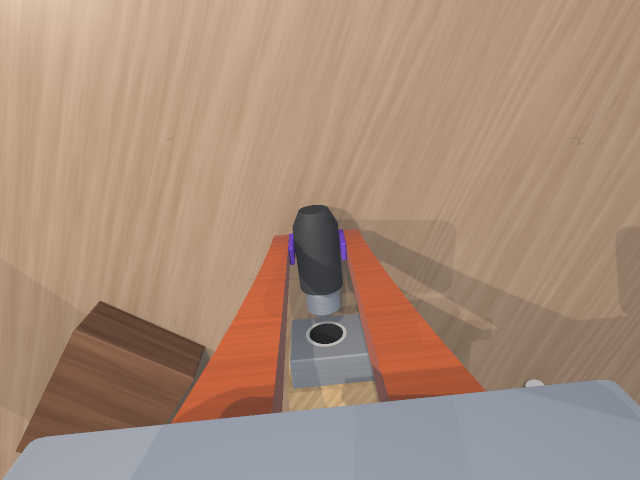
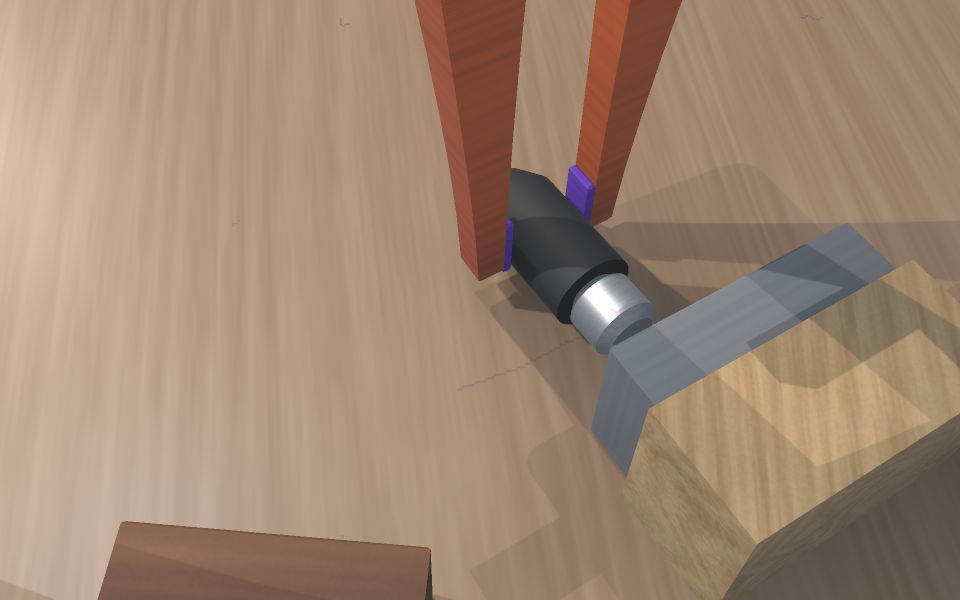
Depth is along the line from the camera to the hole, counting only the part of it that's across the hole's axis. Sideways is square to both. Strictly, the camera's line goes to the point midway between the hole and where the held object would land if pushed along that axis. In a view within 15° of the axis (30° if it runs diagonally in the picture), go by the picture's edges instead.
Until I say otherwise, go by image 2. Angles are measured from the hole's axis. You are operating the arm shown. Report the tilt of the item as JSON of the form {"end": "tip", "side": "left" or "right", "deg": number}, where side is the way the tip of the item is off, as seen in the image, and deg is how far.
{"end": "tip", "side": "right", "deg": 2}
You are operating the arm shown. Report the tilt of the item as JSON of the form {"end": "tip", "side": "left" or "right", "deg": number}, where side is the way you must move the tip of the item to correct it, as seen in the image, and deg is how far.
{"end": "tip", "side": "left", "deg": 2}
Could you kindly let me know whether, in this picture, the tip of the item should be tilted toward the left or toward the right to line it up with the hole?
The tip should be tilted toward the left.
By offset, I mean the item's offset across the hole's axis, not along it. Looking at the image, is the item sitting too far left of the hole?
Yes
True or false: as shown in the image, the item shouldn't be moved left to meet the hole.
True
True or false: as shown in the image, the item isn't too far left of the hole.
False
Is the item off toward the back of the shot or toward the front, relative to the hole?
Toward the back
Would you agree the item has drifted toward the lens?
No
